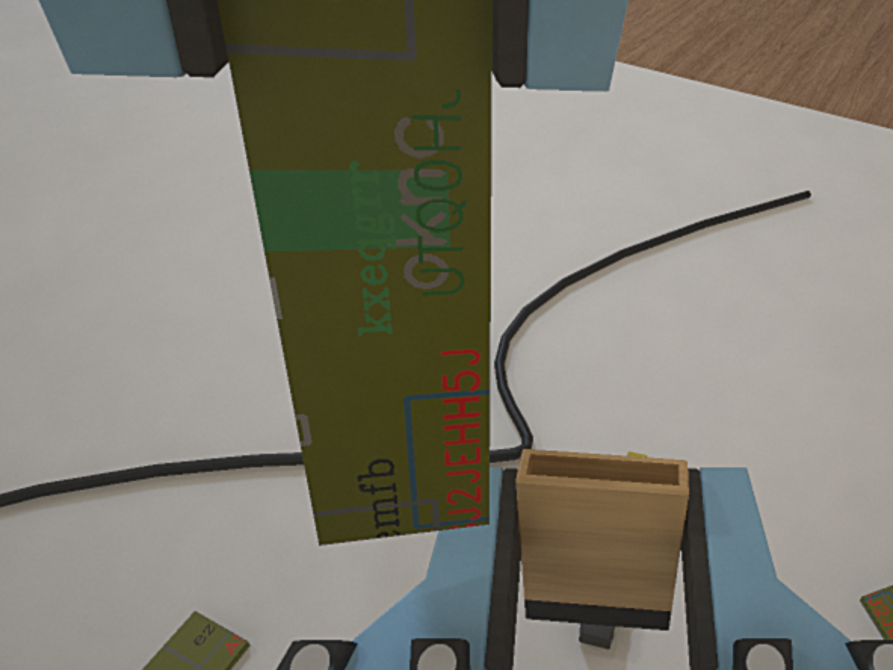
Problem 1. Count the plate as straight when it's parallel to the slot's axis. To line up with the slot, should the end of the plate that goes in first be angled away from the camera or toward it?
away

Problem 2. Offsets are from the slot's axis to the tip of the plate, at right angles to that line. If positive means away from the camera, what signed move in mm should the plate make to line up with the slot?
+7 mm

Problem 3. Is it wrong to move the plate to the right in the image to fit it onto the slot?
No

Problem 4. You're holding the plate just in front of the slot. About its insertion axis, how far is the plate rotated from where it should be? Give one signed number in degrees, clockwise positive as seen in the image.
-18°

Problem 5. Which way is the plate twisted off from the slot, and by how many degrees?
Counterclockwise, 18°

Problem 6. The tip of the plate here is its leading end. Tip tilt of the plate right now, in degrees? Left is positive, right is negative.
+4°
